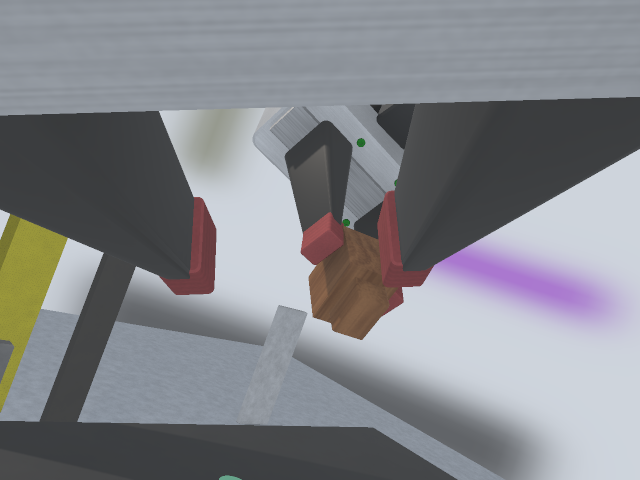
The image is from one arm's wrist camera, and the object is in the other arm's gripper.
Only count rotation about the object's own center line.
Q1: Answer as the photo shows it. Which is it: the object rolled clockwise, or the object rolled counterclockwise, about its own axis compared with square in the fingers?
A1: Counterclockwise
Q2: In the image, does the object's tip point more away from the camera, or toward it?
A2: Toward
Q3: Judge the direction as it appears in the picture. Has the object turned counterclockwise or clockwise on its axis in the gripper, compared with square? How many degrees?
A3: 19 deg counterclockwise
